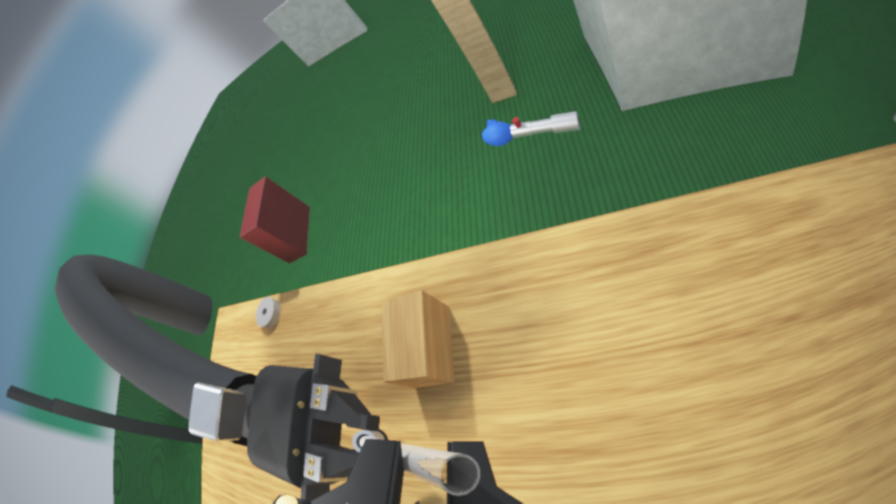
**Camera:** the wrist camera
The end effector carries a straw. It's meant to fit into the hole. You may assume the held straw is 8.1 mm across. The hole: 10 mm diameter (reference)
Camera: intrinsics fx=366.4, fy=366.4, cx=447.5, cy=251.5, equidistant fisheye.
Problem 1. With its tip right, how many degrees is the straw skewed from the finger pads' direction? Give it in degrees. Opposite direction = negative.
-18
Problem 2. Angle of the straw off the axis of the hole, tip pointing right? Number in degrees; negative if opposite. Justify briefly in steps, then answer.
Tip at (366, 442)
50 mm back along its center line: (378, 447)
If it were straight, that would be at (343, 445)
The difference has a component of 33.2 px right
At about 2.13 px/mm, that's 33.2 / 2.13 = 15.6 mm
Its rear end leans asin(15.6 / 50) = 18° that way, so its tip points left
So: -18
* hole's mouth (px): (364, 442)
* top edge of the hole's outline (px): (364, 434)
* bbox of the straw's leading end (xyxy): [359, 435, 373, 449]
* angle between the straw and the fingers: 49°
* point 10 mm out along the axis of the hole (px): (360, 442)
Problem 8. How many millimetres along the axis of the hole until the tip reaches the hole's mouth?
Unclear when looking along the axis: about 0 to 14 mm. A side view would help.
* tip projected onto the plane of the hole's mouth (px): (367, 442)
